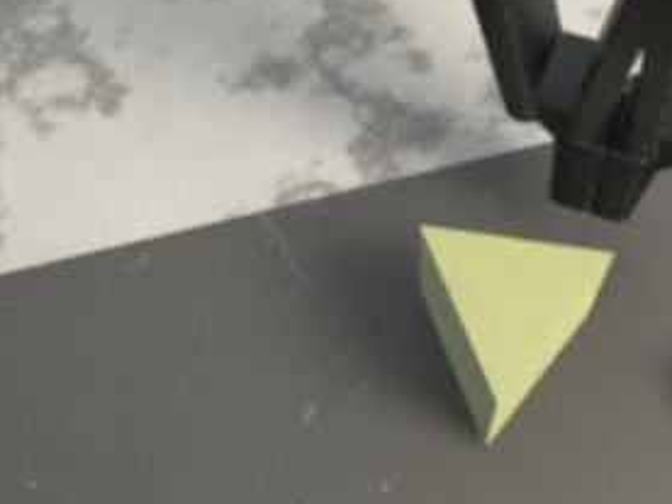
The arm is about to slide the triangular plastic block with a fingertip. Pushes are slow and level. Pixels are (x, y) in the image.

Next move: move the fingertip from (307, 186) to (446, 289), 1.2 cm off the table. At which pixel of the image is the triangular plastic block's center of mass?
(503, 321)

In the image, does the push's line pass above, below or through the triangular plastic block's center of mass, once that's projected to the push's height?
Through it

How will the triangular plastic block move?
It slides along with almost no turn.
